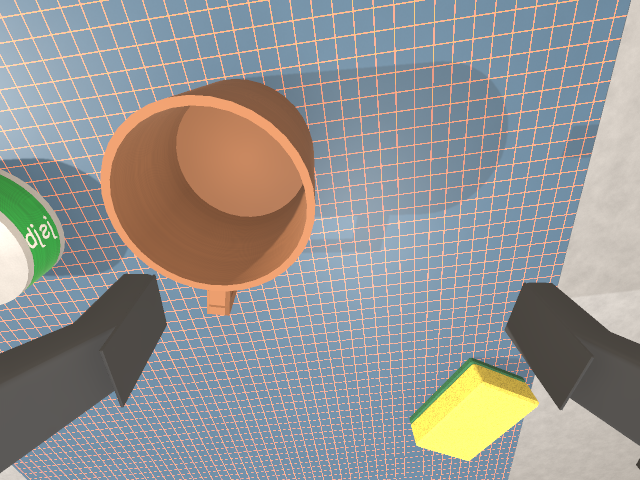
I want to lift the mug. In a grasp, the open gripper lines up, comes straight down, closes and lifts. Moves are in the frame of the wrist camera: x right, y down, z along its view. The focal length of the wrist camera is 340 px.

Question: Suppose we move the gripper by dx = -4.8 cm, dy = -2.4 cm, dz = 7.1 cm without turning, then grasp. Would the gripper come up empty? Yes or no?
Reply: No

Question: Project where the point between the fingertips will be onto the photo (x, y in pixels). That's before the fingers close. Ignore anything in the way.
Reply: (234, 226)

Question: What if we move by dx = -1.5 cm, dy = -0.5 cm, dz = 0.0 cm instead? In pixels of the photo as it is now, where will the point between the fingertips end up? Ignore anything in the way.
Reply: (287, 287)

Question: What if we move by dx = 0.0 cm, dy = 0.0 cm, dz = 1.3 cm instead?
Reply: (338, 296)

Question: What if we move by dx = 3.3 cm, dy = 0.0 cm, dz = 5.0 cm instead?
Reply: (412, 281)

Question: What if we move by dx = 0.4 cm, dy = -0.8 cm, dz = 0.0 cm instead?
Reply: (354, 275)
